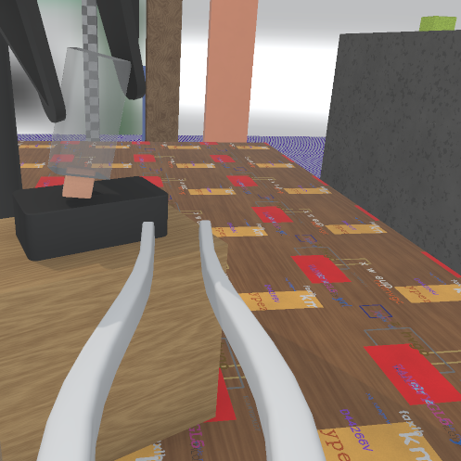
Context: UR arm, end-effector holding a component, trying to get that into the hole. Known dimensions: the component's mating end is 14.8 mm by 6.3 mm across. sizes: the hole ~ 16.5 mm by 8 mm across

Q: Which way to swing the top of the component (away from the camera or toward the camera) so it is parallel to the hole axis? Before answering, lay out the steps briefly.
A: If it were straight, the component would be seen about 71° from end-on
It's seen about 77° from end-on
Its top leans 77 - 71 = 6° away from the camera, so its tip points toward the camera
Answer: toward
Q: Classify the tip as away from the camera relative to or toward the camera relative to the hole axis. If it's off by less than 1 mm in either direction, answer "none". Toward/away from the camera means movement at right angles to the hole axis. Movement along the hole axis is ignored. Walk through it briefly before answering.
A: Tip at (74, 196), hole at (86, 193)
Gap along the axis ≈ 1.8 mm
Pushed straight in, it lands at (75, 199)
Its miss has a component of 5.7 px toward the camera
Scale that way ≈ 0.64 px/mm
Offset = 5.7 / 0.64 = 8.9 mm
Answer: toward
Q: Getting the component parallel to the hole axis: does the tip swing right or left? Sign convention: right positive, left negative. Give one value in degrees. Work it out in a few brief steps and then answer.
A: Tip at (74, 196)
50 mm back along its center line: (92, 94)
If it were straight, that would be at (70, 92)
The difference has a component of 22.4 px right
At about 2.2 px/mm, that's 22.4 / 2.2 = 10.2 mm
Its top leans asin(10.2 / 50) = 12° that way, so its tip points left
Answer: 12
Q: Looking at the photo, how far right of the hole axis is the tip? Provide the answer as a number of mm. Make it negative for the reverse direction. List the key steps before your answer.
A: Tip at (74, 196), hole at (86, 193)
Gap along the axis ≈ 1.8 mm
Pushed straight in, it lands at (75, 199)
Its miss has a component of 11.2 px left
Scale that way ≈ 2.03 px/mm
Offset = 11.2 / 2.03 = 5.5 mm
Answer: -5.5
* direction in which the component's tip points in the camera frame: [-0.21, 0.96, 0.18]
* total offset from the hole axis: 10.6 mm
